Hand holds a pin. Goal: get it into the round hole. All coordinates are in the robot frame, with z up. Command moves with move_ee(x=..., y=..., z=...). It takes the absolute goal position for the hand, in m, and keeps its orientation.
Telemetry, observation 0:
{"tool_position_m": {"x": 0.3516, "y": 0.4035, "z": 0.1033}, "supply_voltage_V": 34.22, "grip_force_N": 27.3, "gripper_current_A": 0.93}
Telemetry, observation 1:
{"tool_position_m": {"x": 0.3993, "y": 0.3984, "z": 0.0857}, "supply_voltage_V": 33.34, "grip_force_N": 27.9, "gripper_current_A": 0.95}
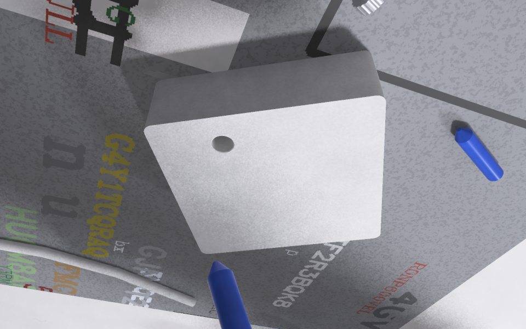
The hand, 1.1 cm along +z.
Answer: move_ee(x=0.3993, y=0.3984, z=0.0967)
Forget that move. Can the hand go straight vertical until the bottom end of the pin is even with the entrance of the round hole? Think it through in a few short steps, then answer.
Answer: Now at {"x": 0.3993, "y": 0.3984, "z": 0.0857}
Move by {"x": 0.0000, "y": 0.0000, "z": -0.0405}
x: 0.3993 + 0.0000 = 0.3993
y: 0.3984 + 0.0000 = 0.3984
z: 0.0857 - 0.0405 = 0.0452
So: move_ee(x=0.3993, y=0.3984, z=0.0452)
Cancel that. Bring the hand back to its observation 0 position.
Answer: move_ee(x=0.3516, y=0.4035, z=0.1033)
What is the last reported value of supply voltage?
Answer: 33.34 V
